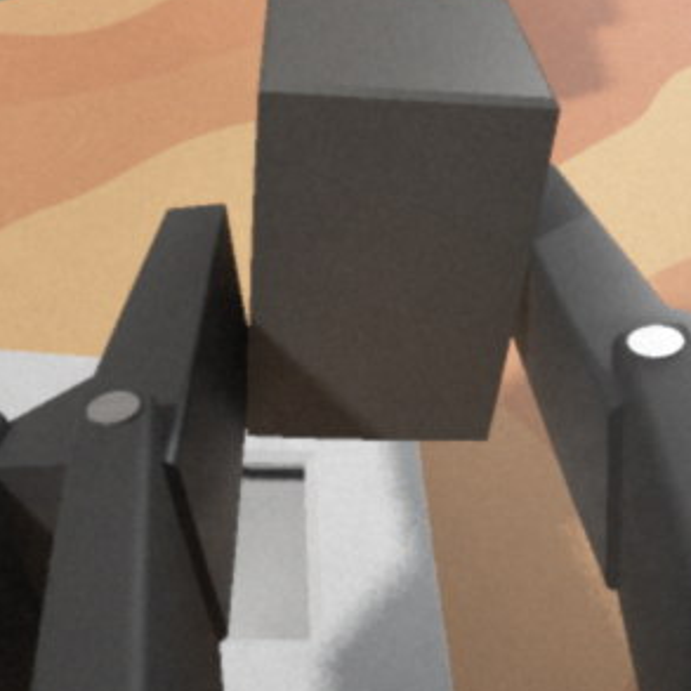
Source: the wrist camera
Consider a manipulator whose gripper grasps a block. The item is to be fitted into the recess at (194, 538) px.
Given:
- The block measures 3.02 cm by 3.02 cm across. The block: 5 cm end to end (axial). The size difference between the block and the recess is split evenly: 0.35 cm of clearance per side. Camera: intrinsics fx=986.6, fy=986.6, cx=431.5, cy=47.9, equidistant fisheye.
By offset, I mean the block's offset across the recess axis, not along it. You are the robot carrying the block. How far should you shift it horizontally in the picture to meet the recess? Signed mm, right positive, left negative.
-25.2 mm
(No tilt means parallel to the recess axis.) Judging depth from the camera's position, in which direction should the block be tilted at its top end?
Toward the camera's position
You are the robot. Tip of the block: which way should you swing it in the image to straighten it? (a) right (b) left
a
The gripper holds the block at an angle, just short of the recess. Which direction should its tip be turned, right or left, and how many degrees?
Right, 2 degrees
